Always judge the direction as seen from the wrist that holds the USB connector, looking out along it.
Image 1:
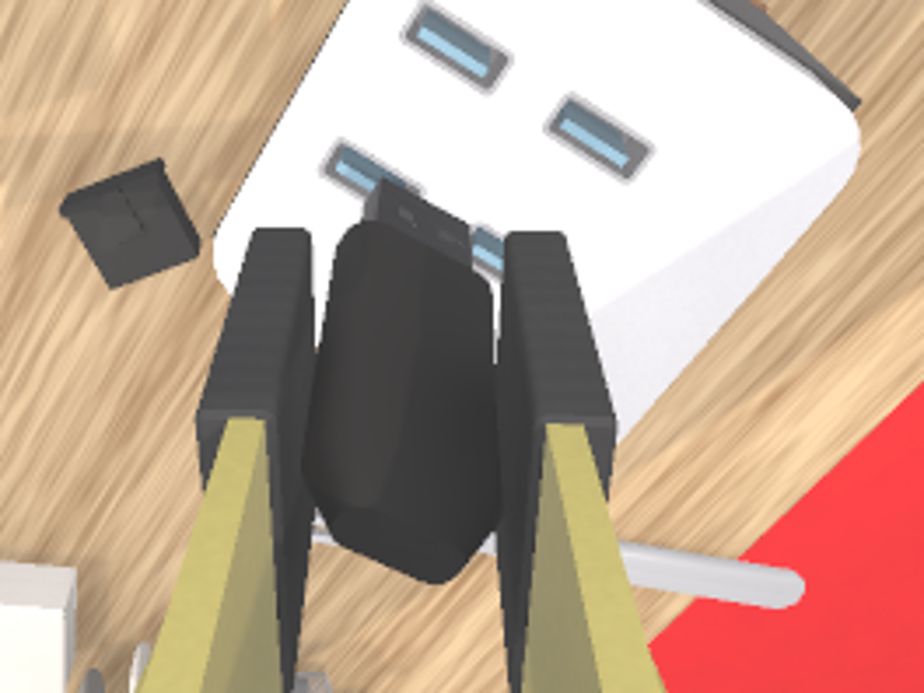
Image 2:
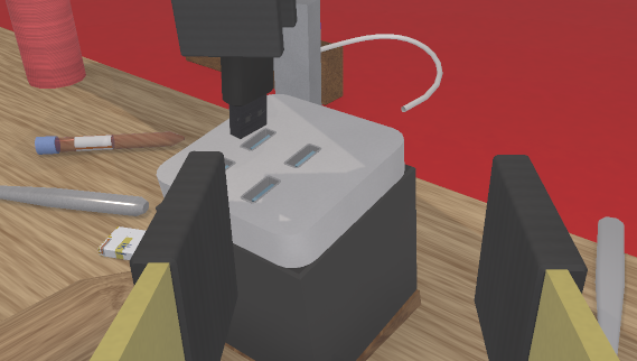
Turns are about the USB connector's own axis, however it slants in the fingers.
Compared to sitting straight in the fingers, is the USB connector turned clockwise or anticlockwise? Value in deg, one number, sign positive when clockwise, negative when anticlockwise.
30
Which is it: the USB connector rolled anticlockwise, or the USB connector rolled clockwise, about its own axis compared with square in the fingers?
Clockwise
